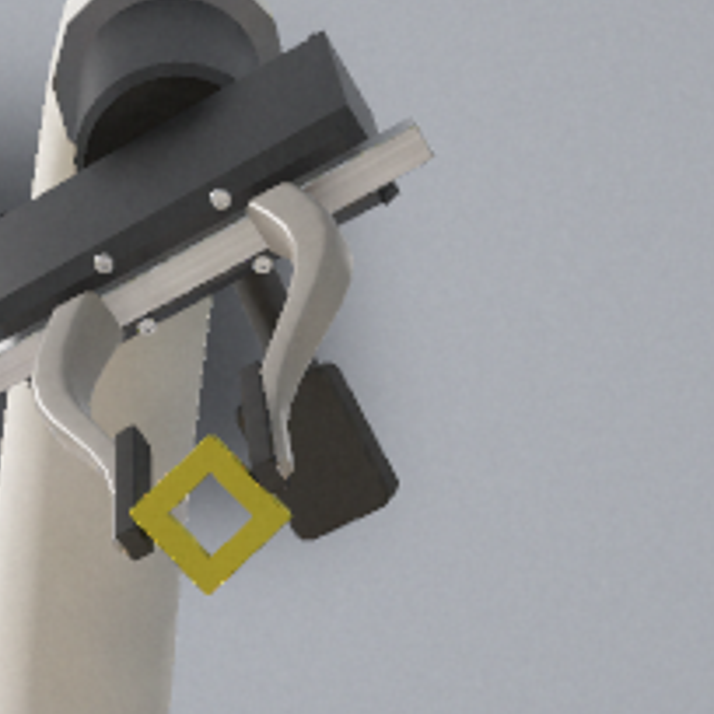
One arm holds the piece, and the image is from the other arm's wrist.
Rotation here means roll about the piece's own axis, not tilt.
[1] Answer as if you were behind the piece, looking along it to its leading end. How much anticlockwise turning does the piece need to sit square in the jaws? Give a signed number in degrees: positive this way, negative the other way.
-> 17.1
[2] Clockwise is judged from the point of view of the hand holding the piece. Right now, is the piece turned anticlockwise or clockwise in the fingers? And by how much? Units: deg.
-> Clockwise, 17.1°
